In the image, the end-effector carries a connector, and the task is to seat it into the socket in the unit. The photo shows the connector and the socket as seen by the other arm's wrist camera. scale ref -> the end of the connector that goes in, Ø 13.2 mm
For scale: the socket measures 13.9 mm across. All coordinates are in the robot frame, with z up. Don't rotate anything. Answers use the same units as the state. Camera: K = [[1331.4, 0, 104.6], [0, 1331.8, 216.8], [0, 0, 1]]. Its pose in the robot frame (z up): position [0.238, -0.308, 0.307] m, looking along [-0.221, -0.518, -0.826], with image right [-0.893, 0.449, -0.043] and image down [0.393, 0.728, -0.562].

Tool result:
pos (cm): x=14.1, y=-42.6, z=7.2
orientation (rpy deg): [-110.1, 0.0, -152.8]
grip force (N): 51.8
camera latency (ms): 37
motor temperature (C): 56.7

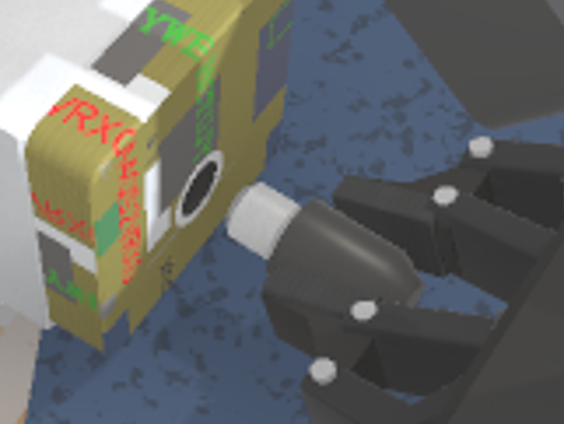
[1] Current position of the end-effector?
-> x=14.1, y=-42.6, z=7.2
